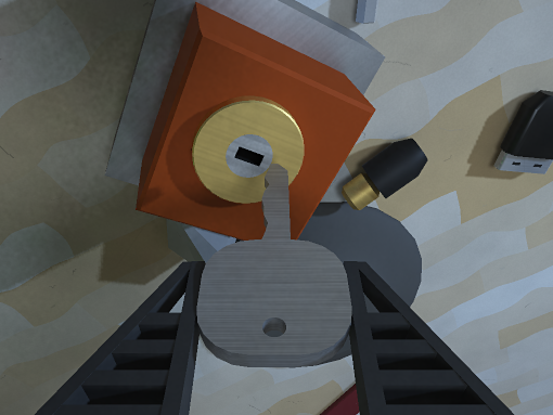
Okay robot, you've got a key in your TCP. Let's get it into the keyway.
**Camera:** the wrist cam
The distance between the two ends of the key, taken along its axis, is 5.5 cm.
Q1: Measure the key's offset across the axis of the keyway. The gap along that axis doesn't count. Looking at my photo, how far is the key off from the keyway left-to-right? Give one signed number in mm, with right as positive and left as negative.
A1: +5 mm

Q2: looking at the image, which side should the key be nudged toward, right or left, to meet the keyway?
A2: left

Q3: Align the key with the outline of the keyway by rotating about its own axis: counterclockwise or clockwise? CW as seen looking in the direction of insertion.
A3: Clockwise

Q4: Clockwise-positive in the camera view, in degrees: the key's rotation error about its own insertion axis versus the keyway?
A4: -26°

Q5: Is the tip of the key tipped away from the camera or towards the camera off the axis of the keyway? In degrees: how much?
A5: 3 degrees towards

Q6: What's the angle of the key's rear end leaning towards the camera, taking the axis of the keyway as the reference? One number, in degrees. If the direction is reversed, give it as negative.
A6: -3

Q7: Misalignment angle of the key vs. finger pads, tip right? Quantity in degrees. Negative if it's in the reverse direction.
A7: 0

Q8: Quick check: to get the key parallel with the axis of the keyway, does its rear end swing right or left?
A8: Right

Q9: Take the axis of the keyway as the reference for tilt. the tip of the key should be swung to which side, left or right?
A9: left
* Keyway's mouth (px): (249, 156)
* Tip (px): (274, 168)
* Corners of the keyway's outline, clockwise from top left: (239, 146), (264, 155), (259, 166), (234, 157)
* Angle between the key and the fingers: 0 degrees
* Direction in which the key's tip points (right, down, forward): [0.00, -0.70, 0.72]
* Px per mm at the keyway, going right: 3.8
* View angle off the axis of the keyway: 28 degrees
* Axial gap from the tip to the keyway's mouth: 10 mm
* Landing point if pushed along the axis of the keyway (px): (267, 149)
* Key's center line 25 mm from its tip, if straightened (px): (294, 227)
